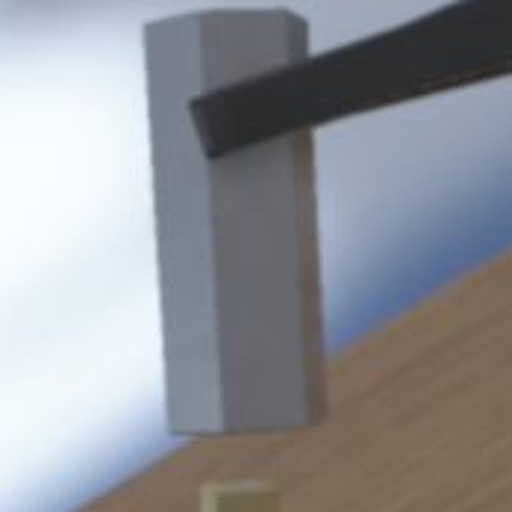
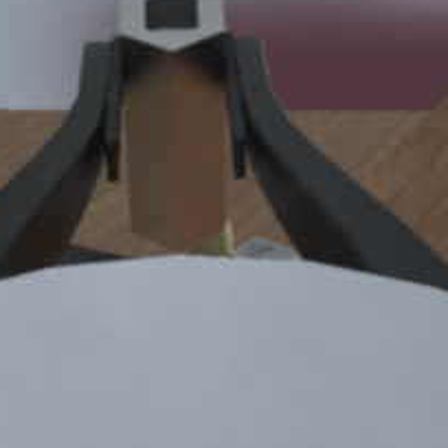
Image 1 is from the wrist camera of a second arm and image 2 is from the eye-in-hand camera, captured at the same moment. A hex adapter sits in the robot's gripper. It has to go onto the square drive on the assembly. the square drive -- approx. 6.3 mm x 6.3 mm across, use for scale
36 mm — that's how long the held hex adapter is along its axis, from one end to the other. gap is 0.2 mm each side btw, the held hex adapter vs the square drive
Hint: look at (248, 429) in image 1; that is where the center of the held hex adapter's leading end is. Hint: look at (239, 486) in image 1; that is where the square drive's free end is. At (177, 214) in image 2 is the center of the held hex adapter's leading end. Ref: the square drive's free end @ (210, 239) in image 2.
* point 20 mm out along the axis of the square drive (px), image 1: (229, 270)
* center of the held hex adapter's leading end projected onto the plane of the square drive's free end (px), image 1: (251, 493)
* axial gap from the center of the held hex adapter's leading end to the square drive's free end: 6 mm
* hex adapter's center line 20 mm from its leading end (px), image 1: (236, 205)
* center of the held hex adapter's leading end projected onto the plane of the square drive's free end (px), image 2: (180, 242)
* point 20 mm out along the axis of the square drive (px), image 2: (200, 138)
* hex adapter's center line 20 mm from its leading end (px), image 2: (174, 108)
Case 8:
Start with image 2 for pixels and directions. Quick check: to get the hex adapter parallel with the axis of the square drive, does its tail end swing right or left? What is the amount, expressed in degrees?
4 deg left
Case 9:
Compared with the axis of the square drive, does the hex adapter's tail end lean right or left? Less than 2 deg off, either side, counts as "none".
right
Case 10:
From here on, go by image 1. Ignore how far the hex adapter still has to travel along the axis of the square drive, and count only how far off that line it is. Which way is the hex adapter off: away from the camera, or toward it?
toward
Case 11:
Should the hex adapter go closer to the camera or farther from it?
Farther
